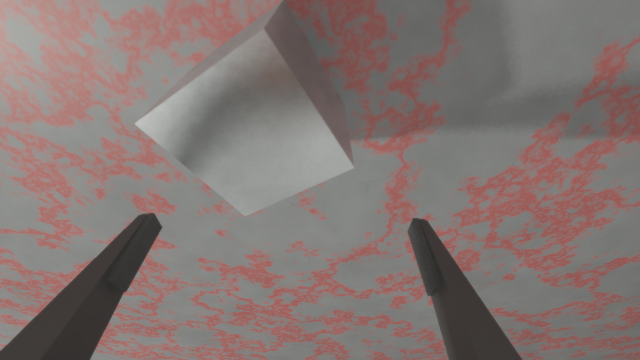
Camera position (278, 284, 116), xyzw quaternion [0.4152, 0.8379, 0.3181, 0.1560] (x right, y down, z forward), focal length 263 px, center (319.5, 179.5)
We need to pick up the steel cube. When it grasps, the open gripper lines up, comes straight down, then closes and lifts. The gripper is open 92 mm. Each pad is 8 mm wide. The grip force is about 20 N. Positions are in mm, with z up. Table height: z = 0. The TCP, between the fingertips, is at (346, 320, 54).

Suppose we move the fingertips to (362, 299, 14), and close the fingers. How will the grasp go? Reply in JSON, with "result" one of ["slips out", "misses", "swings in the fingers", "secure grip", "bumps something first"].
{"result": "slips out"}
